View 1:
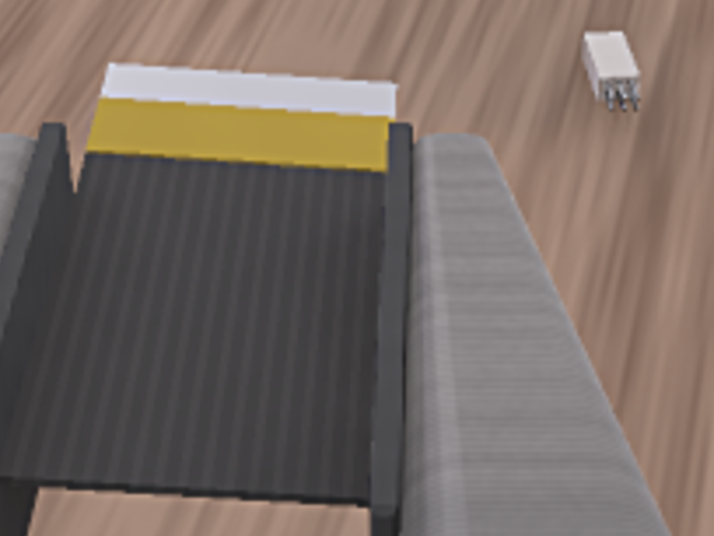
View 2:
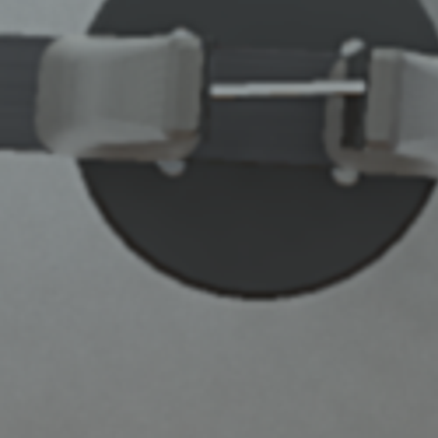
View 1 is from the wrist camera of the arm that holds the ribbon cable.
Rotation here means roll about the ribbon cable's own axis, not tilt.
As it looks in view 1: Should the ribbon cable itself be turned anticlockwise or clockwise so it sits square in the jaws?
Anticlockwise

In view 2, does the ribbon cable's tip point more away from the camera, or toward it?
Toward

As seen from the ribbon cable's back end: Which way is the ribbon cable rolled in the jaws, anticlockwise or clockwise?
Clockwise

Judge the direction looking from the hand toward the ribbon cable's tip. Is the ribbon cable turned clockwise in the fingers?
Yes

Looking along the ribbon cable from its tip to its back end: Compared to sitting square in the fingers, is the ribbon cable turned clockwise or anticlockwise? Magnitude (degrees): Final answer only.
Anticlockwise, 5°
